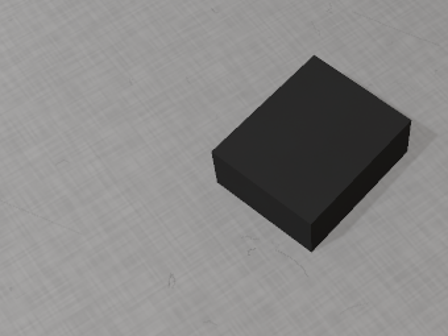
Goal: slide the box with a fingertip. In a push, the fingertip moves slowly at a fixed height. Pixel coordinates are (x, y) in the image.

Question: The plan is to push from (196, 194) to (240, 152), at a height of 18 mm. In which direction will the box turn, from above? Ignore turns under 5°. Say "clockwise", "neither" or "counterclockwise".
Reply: clockwise
